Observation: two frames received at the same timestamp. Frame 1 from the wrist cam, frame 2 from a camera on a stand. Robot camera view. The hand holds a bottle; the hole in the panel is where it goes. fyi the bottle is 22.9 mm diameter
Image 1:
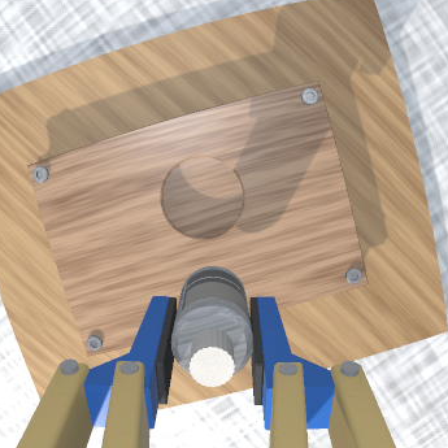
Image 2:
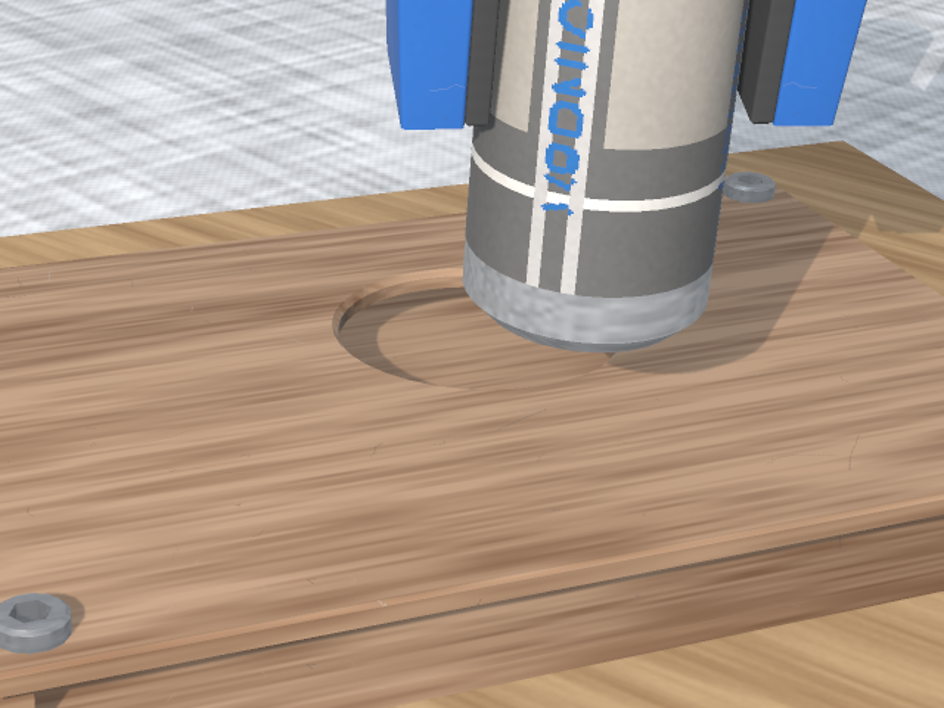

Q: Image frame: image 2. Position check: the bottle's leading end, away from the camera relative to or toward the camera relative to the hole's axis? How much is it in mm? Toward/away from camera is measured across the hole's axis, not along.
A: toward, 32.4 mm
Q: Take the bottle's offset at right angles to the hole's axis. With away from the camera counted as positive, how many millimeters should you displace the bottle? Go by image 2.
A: 32.4 mm
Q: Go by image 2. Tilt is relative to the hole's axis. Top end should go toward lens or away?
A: away
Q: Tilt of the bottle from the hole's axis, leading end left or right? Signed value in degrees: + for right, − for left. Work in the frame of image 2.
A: -2
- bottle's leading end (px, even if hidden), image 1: (213,295)
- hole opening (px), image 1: (202,197)
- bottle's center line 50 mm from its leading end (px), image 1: (212,356)
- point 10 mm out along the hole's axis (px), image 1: (200,199)
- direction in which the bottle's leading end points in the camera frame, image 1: [-0.02, -0.25, 0.97]
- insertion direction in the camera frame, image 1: [0.00, -0.18, 0.98]
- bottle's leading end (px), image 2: (583,304)
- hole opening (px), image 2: (479,325)
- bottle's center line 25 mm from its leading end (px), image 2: (609,51)
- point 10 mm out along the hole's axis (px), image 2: (482,241)
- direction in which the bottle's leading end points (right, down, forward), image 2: [-0.07, 0.88, 0.48]
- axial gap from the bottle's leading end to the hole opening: 17.3 mm
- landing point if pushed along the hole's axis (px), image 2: (572,467)
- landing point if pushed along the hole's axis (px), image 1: (214,283)
